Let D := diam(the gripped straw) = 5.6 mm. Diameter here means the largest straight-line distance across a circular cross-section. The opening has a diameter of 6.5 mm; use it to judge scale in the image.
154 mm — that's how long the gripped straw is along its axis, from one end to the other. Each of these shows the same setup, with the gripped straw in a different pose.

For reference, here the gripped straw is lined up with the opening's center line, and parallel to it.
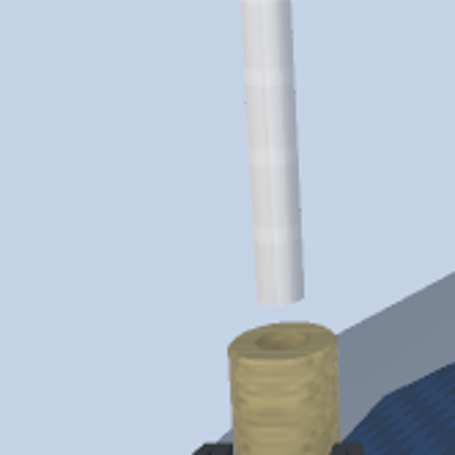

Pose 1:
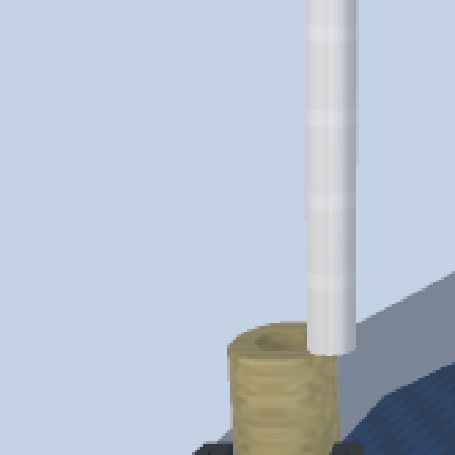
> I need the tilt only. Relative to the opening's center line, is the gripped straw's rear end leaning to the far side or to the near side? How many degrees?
0.9° to the far side

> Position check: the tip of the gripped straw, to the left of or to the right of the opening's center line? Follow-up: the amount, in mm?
5.5 mm right

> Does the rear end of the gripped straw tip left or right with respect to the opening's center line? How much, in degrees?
2.2° right
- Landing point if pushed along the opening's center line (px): [332, 361]

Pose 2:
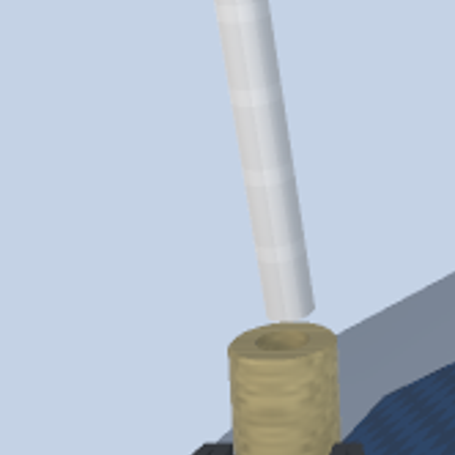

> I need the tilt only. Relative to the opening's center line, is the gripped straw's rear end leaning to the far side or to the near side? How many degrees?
6.6° to the near side

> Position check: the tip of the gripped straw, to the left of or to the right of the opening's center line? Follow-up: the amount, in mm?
1.0 mm right

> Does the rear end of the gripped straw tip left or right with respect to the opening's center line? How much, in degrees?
5.4° left
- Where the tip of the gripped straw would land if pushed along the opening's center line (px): [292, 352]

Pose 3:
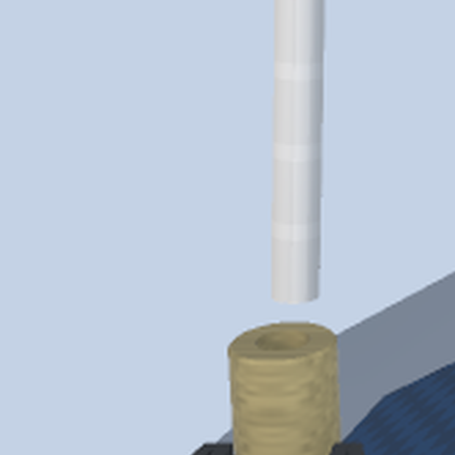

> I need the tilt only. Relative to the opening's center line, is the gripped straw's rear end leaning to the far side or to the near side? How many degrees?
1.2° to the far side

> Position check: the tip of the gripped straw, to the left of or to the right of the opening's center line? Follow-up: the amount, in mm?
1.7 mm right

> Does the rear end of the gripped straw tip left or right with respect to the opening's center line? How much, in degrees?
3.4° right
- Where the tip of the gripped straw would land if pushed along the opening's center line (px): [297, 345]

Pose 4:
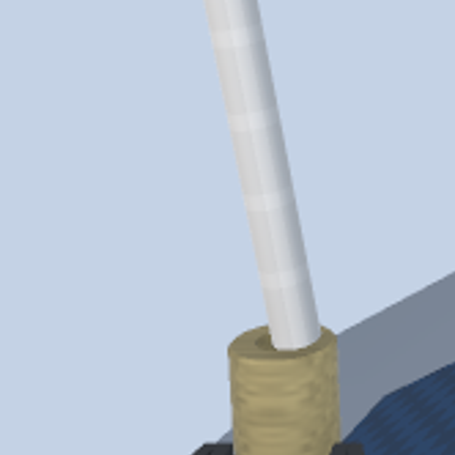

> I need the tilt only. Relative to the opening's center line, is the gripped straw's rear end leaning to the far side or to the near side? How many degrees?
1.7° to the near side

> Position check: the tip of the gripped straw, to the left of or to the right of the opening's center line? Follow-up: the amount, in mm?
1.6 mm right

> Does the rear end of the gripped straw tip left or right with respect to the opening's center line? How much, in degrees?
7.5° left
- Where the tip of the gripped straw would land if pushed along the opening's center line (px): [298, 355]

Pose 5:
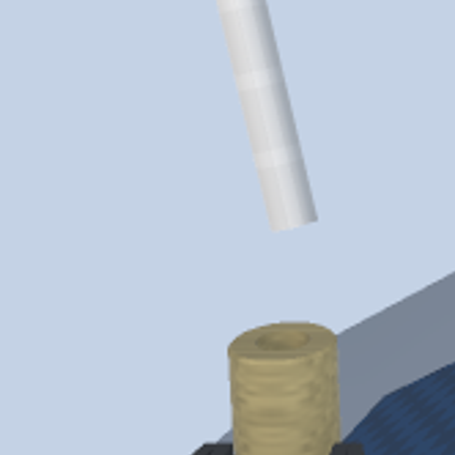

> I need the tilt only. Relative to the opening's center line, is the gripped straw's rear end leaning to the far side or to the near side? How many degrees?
9.7° to the far side

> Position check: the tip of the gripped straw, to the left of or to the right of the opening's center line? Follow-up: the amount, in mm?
2.0 mm right

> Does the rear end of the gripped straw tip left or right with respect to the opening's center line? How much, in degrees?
10.2° left
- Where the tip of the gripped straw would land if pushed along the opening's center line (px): [299, 337]

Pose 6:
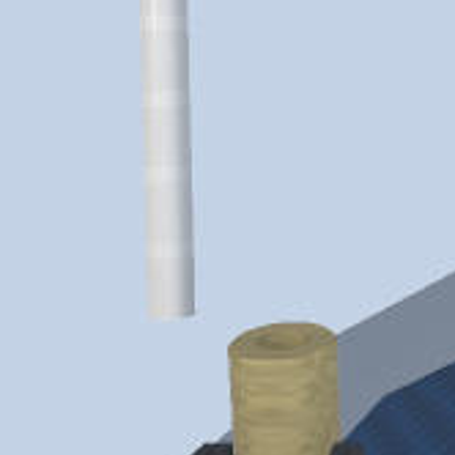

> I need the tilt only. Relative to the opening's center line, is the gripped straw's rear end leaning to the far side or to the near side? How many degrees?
8.4° to the far side

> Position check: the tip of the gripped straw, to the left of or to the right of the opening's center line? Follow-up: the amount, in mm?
12.7 mm left

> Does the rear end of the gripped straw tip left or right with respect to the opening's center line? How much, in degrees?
1.9° right
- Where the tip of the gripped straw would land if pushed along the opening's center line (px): [172, 321]

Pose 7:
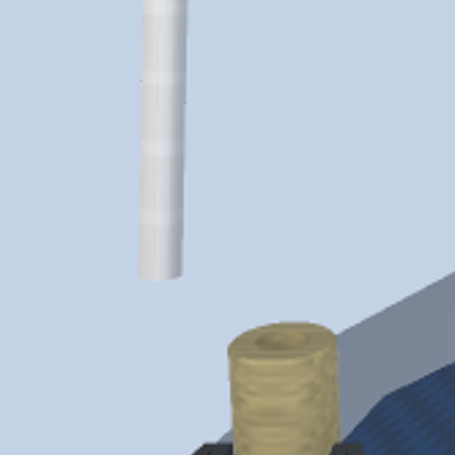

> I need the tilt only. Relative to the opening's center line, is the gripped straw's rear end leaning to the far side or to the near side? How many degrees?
4.0° to the far side

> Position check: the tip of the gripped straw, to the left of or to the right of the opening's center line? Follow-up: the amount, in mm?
14.3 mm left

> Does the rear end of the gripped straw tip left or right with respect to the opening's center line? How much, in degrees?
4.4° right
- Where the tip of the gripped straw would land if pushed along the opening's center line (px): [161, 283]
